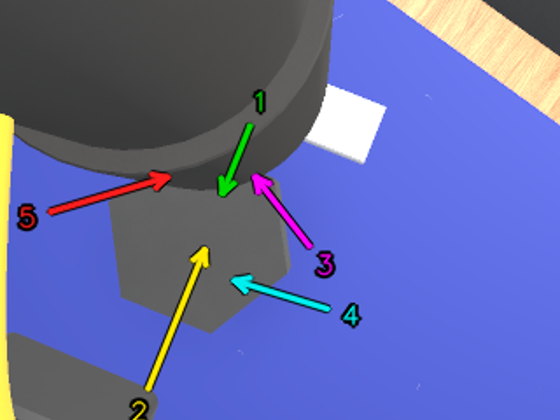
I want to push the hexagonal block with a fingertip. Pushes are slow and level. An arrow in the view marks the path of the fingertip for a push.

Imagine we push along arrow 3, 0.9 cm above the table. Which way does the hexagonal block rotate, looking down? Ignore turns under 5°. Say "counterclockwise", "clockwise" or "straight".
counterclockwise
